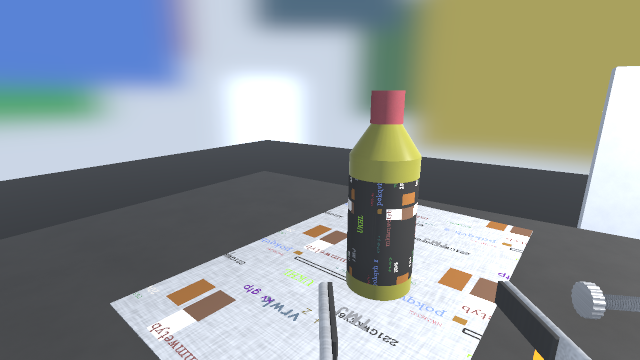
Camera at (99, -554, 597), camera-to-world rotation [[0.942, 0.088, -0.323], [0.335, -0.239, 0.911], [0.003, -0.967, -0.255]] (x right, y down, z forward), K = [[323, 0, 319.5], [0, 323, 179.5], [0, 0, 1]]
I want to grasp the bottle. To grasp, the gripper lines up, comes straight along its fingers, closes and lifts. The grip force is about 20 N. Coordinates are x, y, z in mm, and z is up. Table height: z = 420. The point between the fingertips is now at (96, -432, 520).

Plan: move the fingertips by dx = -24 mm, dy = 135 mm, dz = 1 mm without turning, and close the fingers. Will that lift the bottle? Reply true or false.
false

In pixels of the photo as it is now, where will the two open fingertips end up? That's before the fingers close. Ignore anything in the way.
(353, 193) and (435, 192)

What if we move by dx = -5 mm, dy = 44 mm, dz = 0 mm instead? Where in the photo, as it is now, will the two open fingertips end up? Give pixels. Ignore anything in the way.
(347, 244) and (471, 244)

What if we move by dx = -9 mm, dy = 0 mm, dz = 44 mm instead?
(311, 185) and (485, 185)

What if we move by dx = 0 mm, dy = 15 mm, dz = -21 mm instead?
(341, 315) and (484, 313)
